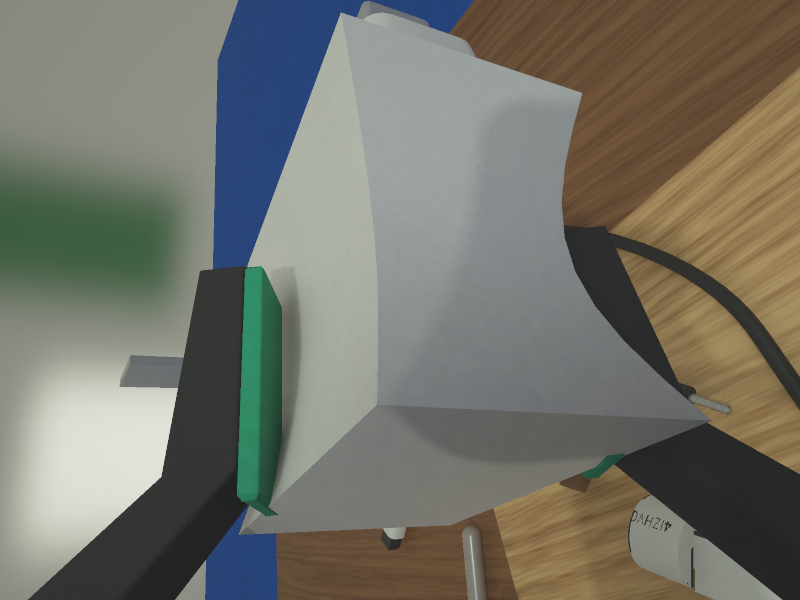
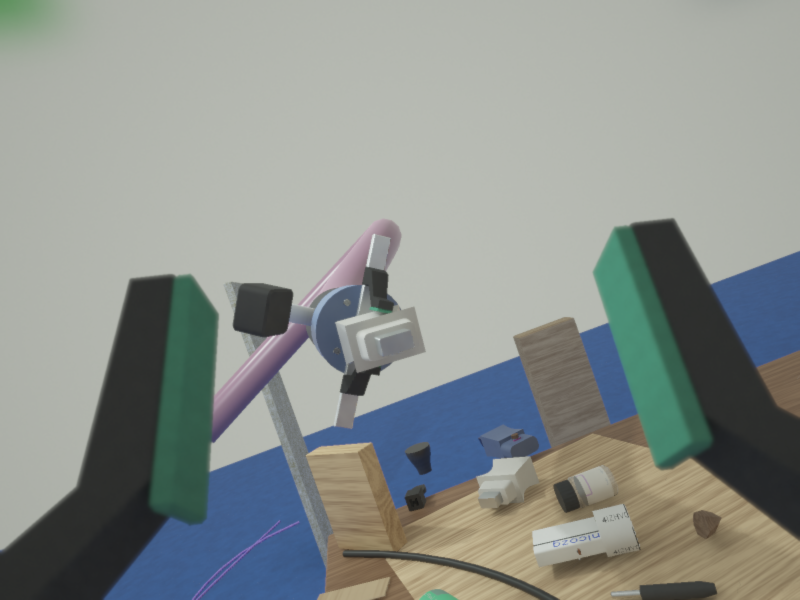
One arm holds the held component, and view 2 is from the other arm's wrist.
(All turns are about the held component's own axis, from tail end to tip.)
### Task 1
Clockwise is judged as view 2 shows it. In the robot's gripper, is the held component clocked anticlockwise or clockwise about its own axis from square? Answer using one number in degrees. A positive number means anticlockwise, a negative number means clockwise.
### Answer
26

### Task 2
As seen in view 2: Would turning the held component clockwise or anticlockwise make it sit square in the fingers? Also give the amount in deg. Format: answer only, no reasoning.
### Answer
clockwise, 26°

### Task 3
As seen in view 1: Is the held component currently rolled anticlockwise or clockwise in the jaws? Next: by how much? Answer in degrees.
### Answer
clockwise, 26°

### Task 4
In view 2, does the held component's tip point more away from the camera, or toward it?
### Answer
toward
